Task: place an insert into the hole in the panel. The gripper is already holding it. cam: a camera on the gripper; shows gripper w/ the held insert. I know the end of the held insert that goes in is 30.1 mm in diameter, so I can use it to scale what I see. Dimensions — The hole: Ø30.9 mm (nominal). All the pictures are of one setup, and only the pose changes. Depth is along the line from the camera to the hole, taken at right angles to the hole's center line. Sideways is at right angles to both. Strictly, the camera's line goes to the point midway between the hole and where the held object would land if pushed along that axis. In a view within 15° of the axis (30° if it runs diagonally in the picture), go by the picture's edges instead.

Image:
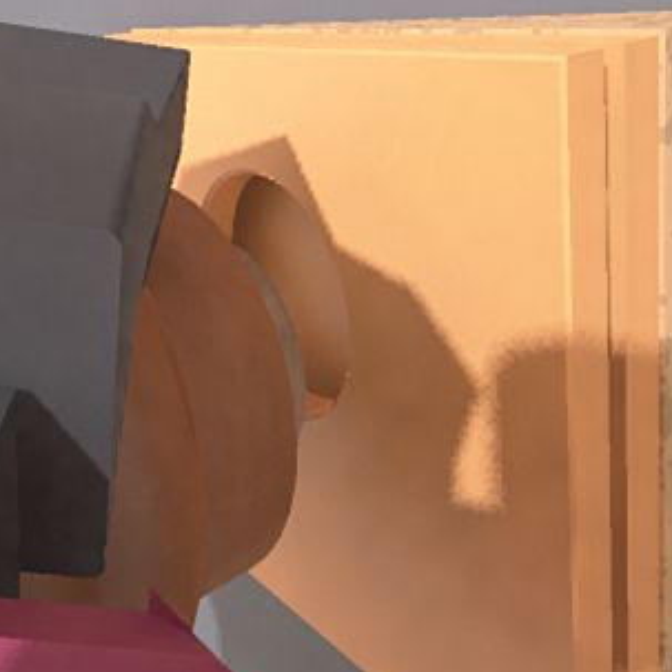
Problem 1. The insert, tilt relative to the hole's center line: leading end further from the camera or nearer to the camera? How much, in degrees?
Further, 6 deg
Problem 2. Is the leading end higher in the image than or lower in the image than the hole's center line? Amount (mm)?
Lower, 5 mm
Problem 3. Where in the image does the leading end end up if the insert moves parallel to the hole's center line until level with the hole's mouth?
[273, 334]
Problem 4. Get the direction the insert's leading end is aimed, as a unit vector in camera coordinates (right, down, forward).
[0.72, -0.13, 0.68]

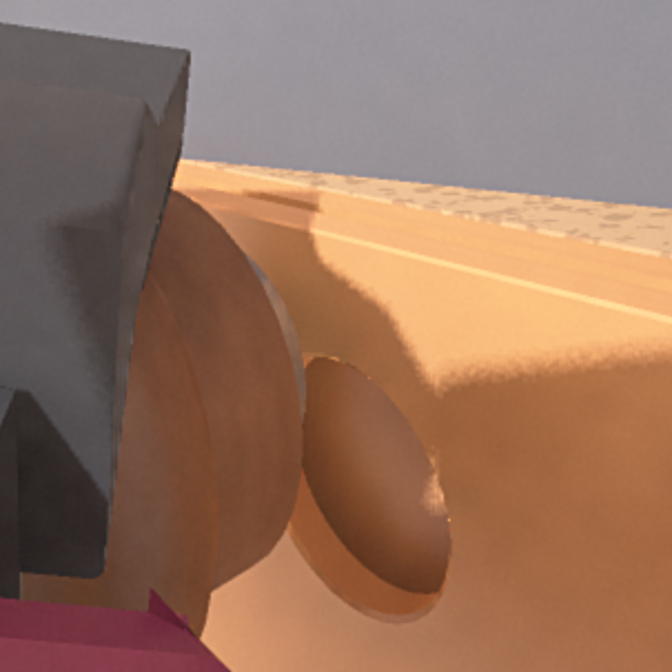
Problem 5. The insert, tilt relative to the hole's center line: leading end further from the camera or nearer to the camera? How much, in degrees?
Further, 4 deg
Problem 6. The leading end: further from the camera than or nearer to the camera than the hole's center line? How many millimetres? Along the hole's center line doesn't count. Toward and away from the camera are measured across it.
Further, 2 mm
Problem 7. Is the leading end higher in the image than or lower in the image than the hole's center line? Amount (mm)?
Higher, 20 mm
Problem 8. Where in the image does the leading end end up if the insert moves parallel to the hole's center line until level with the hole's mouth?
[266, 337]
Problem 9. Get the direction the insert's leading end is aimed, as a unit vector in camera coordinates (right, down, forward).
[0.70, -0.12, 0.71]

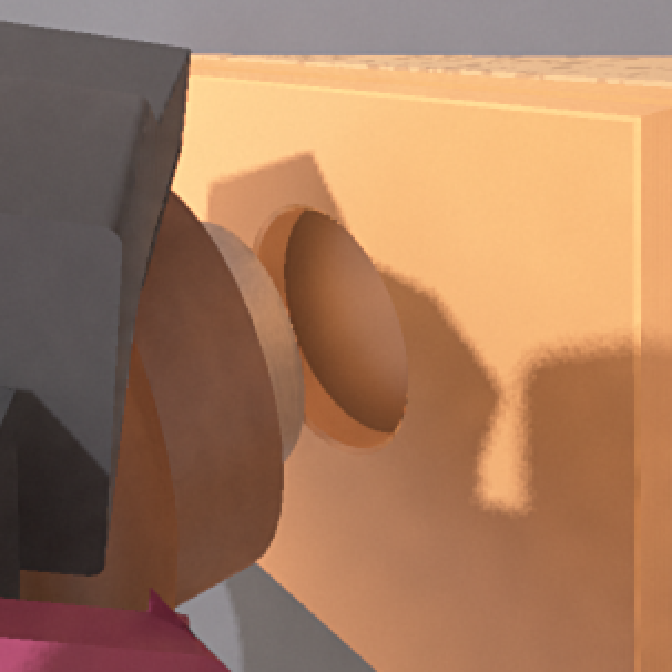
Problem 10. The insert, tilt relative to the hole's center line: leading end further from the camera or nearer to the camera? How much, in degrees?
0 deg
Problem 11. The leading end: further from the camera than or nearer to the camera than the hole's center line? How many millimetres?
Nearer, 1 mm
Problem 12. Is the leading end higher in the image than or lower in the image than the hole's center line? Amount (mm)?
Higher, 2 mm
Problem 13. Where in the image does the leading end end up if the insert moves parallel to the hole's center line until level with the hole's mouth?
[316, 310]
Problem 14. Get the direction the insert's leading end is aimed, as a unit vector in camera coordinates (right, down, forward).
[0.79, -0.19, 0.58]

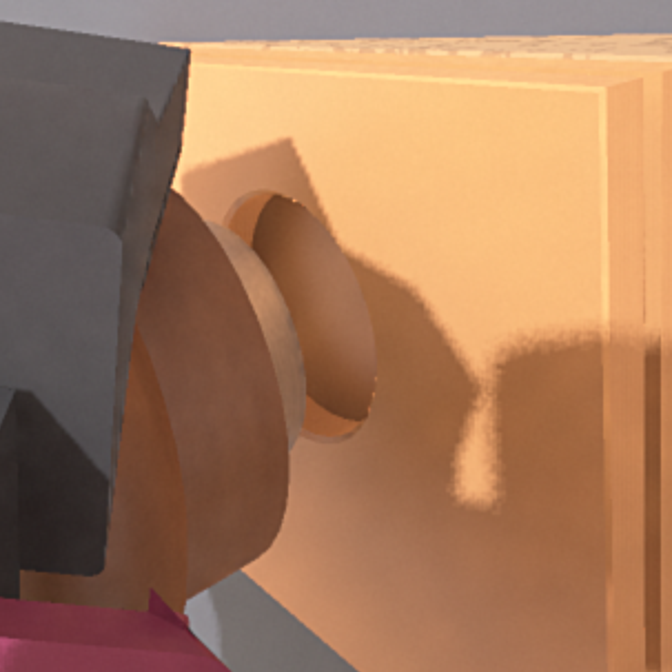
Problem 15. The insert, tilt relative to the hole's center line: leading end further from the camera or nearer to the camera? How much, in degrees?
0 deg
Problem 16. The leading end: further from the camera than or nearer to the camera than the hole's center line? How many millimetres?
0 mm
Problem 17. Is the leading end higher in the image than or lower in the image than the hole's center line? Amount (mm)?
0 mm
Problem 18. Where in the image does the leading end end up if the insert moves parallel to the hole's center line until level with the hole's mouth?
[287, 316]
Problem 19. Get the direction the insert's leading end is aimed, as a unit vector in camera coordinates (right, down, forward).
[0.77, -0.20, 0.61]

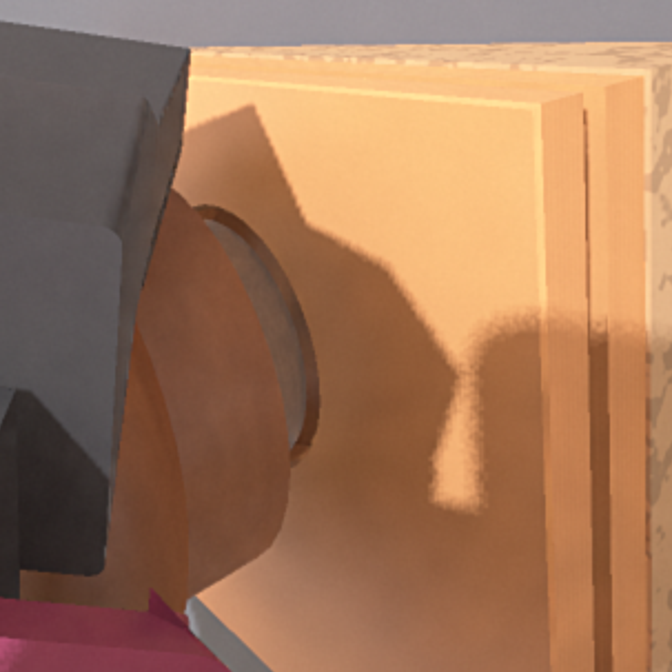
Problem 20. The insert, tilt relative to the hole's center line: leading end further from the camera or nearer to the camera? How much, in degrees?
0 deg
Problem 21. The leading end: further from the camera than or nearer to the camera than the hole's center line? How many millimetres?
0 mm
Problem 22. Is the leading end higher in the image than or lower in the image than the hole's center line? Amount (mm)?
0 mm
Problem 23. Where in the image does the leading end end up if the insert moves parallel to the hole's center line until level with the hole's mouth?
[233, 337]
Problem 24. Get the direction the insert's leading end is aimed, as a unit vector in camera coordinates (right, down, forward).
[0.77, -0.21, 0.61]

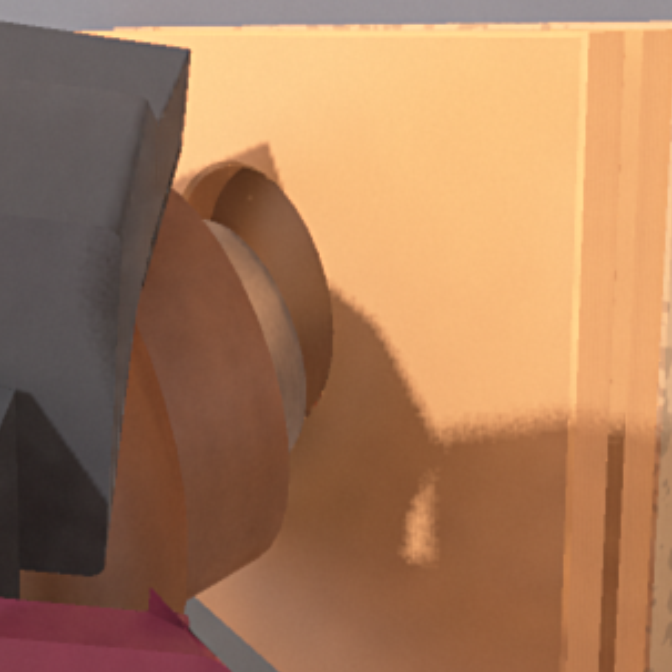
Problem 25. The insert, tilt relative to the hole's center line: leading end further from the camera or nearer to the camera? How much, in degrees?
Nearer, 4 deg
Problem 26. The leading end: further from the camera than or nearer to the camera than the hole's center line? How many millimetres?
Further, 2 mm
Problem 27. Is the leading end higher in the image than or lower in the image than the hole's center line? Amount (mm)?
Lower, 4 mm
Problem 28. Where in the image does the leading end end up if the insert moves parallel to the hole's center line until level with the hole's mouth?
[244, 335]
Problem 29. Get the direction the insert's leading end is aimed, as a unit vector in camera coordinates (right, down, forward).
[0.77, -0.20, 0.61]
